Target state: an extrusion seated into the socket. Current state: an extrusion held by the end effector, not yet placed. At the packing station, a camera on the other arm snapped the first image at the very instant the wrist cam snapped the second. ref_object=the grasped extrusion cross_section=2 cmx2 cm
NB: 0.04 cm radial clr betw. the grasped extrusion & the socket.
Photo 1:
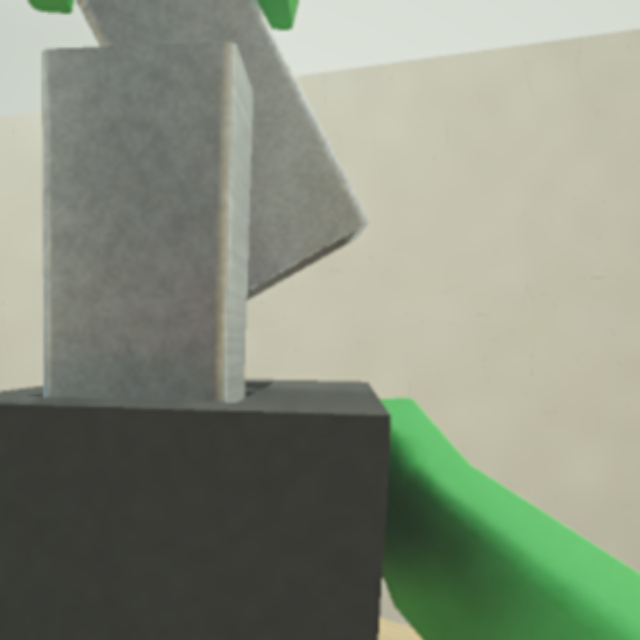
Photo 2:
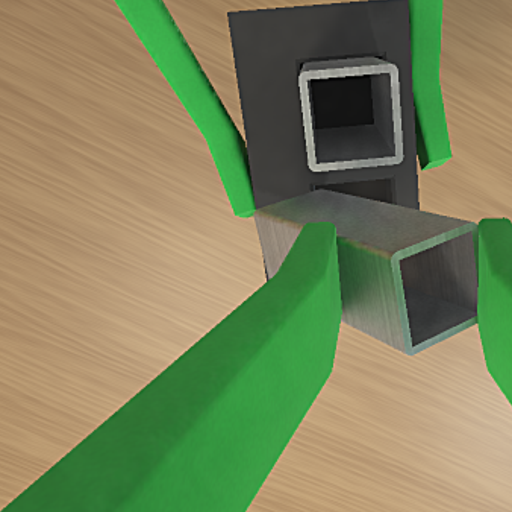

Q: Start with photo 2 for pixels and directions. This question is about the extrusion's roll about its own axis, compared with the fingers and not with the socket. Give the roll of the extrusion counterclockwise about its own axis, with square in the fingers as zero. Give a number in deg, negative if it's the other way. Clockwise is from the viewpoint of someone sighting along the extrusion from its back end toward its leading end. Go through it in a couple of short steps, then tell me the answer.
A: Across its leading end, its midline runs from (289,198) to (306,275)
Square in the fingers, that would run from (295,197) to (301,277)
So it's rolled about 9° counterclockwise
=> 9

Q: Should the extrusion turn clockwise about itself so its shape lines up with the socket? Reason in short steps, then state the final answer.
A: Across its leading end, its midline runs from (289,198) to (306,275)
Matched to the socket, that would run from (293,197) to (303,276)
So it's rolled about 5° counterclockwise
=> yes

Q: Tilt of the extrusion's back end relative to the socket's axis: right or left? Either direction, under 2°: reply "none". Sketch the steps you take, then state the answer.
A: Leading end at (298,238)
50 mm back along its center line: (425,282)
If it were straight, that would be at (292,317)
The difference has a component of 136.0 px right
At about 5.5 px/mm, that's 136.0 / 5.5 = 24.7 mm
Its back end leans asin(24.7 / 50) = 30° that way, so its leading end points left
=> right

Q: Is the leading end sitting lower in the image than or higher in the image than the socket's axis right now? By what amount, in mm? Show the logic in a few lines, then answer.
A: Leading end at (298,238), socket at (355,220)
Gap along the axis ≈ 16.7 mm
Pushed straight in, it lands at (299,220)
Its miss has a component of 1.3 px up in the image
Scale that way ≈ 3.63 px/mm
Offset = 1.3 / 3.63 = 0.4 mm
=> 0.4 mm higher

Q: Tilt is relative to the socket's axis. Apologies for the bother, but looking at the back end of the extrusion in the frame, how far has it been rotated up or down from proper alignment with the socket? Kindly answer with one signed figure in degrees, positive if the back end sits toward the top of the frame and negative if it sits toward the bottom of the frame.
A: +4°

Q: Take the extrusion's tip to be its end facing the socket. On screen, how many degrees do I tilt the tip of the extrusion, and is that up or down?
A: 4°, up

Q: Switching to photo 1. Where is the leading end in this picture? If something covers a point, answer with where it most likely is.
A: (298,267)

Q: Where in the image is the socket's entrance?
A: (192,383)

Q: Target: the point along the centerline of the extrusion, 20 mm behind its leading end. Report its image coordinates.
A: (231,138)

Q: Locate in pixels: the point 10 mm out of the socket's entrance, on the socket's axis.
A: (194,314)

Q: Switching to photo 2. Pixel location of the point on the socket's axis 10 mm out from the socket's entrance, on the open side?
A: (358,230)

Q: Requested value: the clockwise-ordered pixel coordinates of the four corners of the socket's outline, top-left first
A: (313,186), (391,178), (396,253), (321,261)

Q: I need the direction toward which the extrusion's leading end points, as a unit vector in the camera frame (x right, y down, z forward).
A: [-0.57, -0.24, 0.79]

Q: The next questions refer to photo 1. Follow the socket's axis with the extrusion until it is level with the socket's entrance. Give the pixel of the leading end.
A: (294,386)

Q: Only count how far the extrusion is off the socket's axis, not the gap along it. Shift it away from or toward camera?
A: Away

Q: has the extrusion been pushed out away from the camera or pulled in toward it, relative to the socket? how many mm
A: pulled in toward the camera, 3.1 mm
